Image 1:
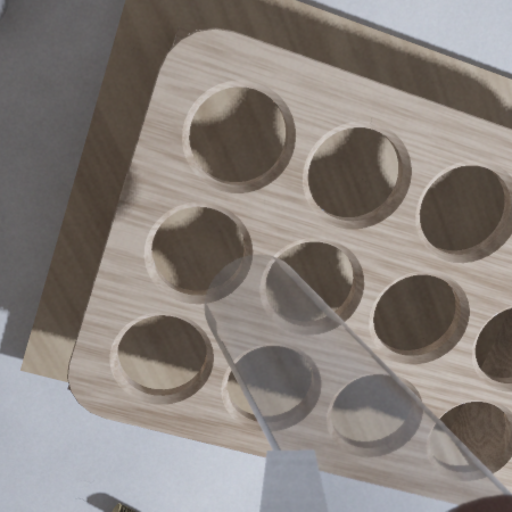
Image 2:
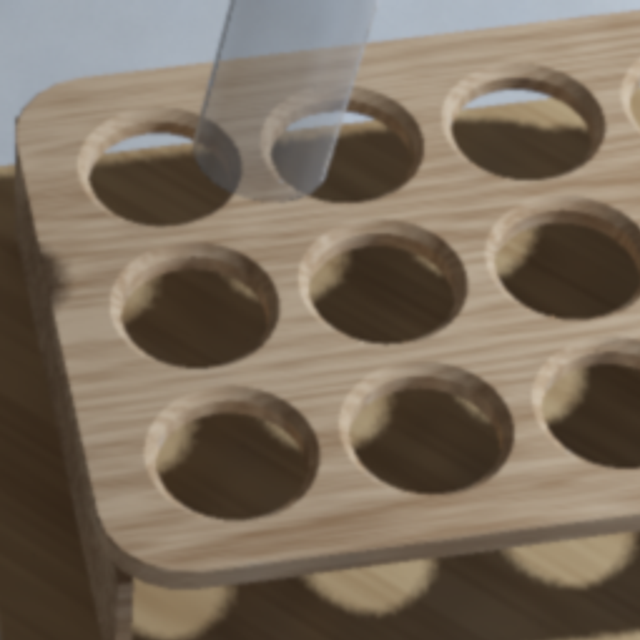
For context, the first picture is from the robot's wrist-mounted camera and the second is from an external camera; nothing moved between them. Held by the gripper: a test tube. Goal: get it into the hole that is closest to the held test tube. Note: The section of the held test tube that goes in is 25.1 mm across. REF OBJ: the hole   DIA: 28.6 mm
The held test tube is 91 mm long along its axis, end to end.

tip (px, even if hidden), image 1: [252, 300]
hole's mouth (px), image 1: [198, 254]
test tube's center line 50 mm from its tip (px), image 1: [339, 421]
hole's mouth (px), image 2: [194, 305]
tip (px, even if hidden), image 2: [258, 159]
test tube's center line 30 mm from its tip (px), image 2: [295, 31]
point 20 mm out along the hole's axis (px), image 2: [199, 233]
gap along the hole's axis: 33.4 mm
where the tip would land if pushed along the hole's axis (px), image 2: [248, 282]
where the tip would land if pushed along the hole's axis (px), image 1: [238, 252]

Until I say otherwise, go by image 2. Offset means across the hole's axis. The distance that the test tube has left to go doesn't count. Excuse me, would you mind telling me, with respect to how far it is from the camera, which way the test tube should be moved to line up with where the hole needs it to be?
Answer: Nearer the camera

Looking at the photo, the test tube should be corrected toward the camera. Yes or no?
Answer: Yes

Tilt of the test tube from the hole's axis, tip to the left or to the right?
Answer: left

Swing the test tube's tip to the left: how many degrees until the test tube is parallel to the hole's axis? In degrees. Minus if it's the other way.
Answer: -9

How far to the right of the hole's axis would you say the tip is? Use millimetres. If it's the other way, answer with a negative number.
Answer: 10.0

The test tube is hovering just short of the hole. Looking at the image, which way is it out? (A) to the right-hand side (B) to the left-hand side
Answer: A

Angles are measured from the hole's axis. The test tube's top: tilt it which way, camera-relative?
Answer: Toward the camera.

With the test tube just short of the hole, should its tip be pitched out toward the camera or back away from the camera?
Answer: Back away from the camera
